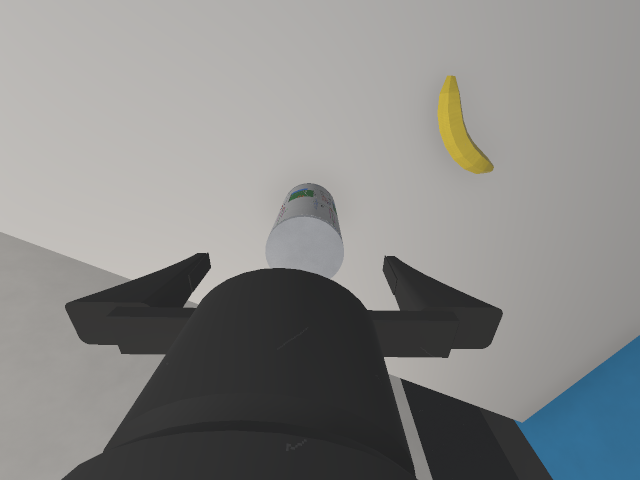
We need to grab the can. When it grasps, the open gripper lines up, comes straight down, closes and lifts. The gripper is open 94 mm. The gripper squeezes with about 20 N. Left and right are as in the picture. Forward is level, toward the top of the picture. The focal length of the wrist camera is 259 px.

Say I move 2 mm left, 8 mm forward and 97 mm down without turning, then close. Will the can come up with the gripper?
No
